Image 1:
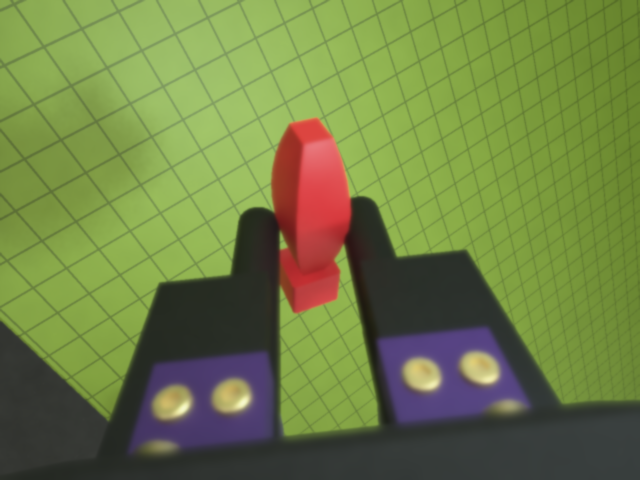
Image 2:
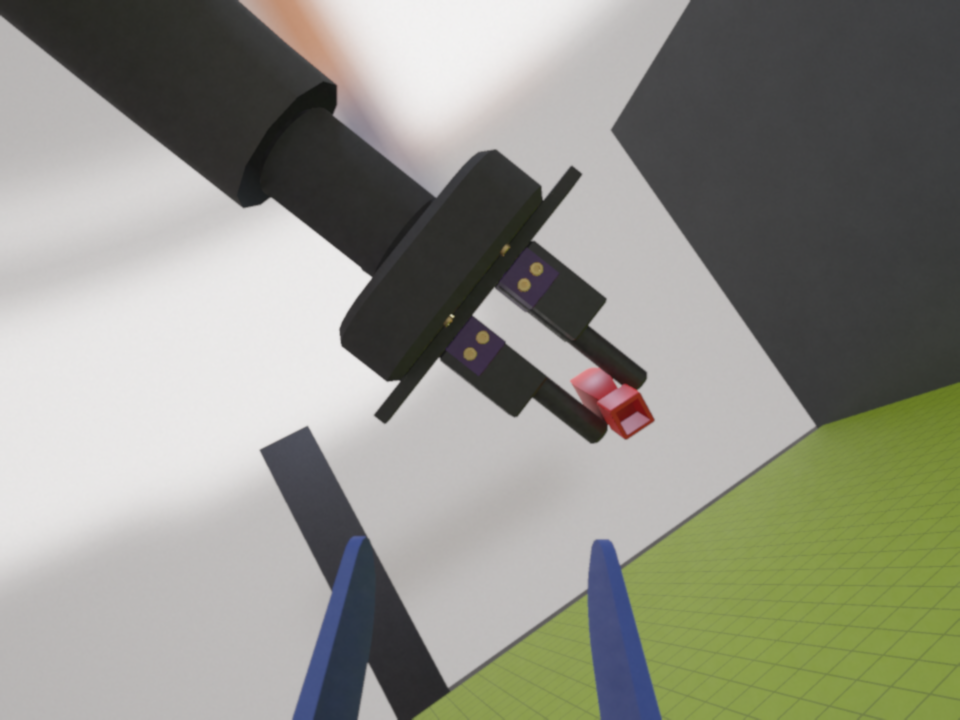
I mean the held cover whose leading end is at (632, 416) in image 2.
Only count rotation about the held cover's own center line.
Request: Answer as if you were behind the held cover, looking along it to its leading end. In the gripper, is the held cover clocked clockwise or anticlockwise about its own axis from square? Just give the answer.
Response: anticlockwise

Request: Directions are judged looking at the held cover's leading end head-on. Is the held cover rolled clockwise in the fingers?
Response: yes

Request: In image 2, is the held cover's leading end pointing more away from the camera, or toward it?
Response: toward

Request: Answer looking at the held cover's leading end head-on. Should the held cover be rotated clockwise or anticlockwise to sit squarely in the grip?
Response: anticlockwise

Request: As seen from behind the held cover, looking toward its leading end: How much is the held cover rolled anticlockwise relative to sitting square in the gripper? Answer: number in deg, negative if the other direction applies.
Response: +19
